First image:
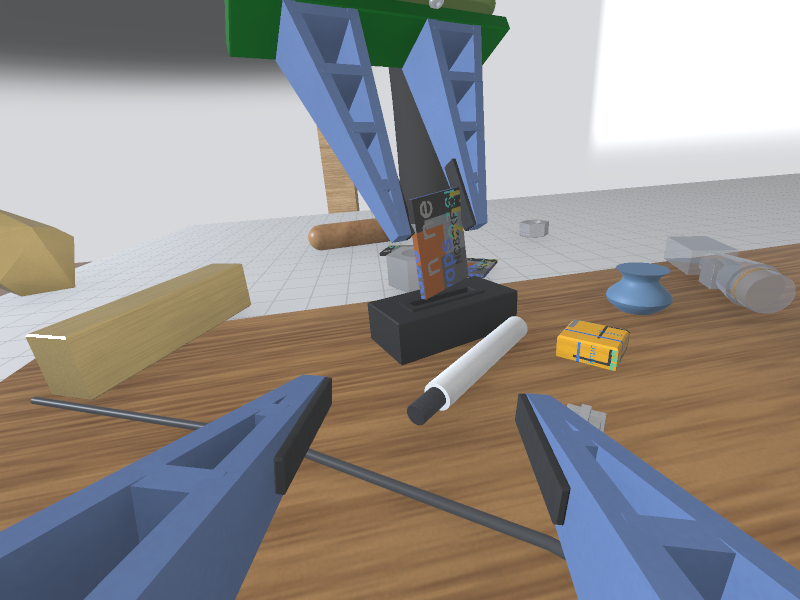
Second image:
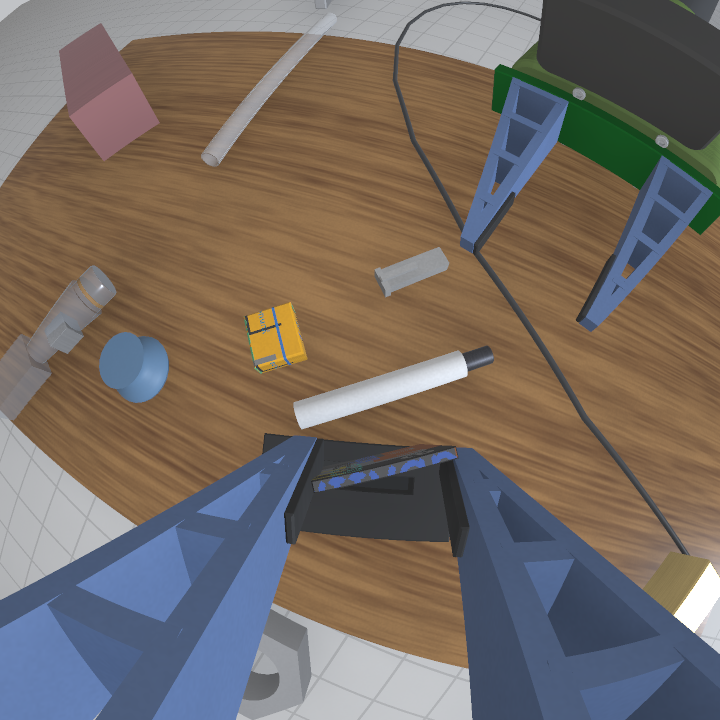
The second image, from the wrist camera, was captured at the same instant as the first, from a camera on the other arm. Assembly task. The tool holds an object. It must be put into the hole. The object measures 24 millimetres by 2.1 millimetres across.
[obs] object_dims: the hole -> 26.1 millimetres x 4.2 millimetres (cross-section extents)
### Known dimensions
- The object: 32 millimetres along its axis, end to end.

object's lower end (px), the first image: [446, 287]
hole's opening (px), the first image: [442, 296]
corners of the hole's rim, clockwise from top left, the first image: [409, 302], [467, 287], [474, 289], [415, 305]
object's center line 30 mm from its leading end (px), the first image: [435, 199]
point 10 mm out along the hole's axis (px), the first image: [441, 269]
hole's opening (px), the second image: [361, 482]
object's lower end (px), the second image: [372, 459]
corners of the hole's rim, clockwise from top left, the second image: [311, 469], [413, 477], [412, 494], [309, 485]
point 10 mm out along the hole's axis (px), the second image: [360, 484]
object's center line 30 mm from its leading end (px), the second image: [385, 469]
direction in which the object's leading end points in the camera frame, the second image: [-0.03, 0.21, 0.98]
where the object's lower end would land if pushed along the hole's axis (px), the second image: [372, 459]
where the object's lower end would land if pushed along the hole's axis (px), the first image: [446, 302]

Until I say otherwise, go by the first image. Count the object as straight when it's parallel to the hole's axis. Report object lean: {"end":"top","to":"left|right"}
{"end":"top","to":"left"}

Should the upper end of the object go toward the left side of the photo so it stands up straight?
No

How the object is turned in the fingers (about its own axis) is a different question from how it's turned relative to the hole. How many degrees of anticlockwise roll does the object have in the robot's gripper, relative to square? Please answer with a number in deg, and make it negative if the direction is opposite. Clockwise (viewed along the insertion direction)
18

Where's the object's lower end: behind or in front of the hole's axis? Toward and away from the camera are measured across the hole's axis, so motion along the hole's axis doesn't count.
in front

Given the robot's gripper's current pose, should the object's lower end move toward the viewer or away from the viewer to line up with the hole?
away

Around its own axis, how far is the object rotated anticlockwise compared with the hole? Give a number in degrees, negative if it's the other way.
18
